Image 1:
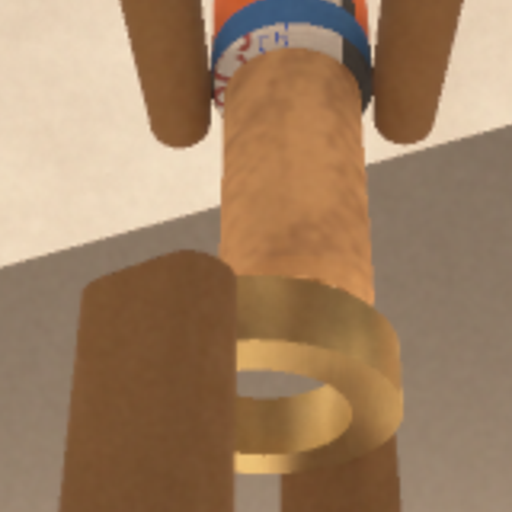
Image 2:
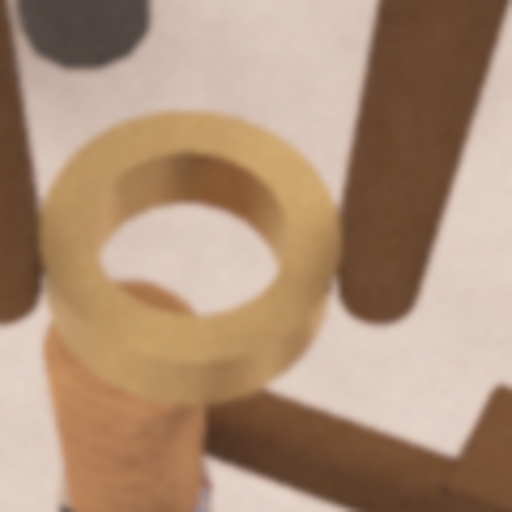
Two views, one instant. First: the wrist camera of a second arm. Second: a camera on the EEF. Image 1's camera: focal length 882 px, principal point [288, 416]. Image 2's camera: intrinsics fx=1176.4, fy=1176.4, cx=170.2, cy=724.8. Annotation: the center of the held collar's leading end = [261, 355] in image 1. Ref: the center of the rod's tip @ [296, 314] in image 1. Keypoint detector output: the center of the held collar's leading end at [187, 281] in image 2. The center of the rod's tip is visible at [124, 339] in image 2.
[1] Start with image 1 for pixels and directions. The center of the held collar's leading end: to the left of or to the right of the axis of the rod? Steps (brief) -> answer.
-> Leading end at [261, 355], rod at [296, 314]
Gap along the axis ≈ 10.5 mm
Pushed straight on, it lands at [261, 286]
Its miss has a component of 34.3 px left
Scale that way ≈ 7.33 px/mm
Offset = 34.3 / 7.33 = 4.7 mm
So: left

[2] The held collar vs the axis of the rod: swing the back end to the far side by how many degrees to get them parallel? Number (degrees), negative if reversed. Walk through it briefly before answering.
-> Leading end at [261, 355]
10 mm back along its center line: [260, 425]
If it were straight, that would be at [262, 426]
The difference has a component of 0.9 px to the near side
At about 3.5 px/mm, that's 0.9 / 3.5 = 0.3 mm
Its back end leans asin(0.3 / 10) = 2° that way, so its leading end points to the far side
So: 2

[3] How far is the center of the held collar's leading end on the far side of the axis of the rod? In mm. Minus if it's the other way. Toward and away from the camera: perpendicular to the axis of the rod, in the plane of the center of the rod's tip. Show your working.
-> Image 1: leading end at [261, 355], rod at [296, 314]
Image 2: leading end at [187, 281], rod at [124, 339]
Let g be the gap along the axis, d the offset away from image 1's camera, and s the offset to the right in image 1
s ≈ -4.7 mm
In image 1 it looks 5.2 mm out along the axis: 0.84 g + 0.54 d + 0.01 s = 5.2
In image 2 it looks 8.3 mm across the axis (right is positive): -0.85 d - 0.53 s = 8.3
Solving: g = 10.6 mm, d = -6.8 mm
So: -6.8
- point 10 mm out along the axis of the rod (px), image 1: [297, 377]
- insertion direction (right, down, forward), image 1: [-0.01, -0.90, 0.44]
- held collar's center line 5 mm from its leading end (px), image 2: [189, 253]
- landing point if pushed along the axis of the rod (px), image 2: [187, 333]
